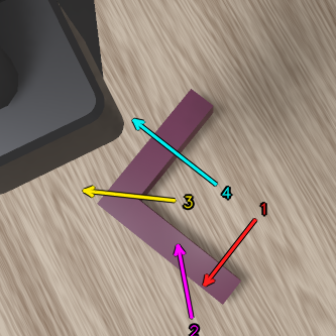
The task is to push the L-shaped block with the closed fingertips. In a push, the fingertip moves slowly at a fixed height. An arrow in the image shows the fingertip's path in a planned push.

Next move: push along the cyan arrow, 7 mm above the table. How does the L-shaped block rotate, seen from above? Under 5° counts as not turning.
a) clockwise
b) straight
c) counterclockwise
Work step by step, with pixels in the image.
The push goes from (215, 184) to (134, 120).
In the image, it goes mostly left.
The center of mass is at (168, 199).
The push's line passes above the center of mass.
Pushing left, above the center of mass, turns it counterclockwise.
Answer: c
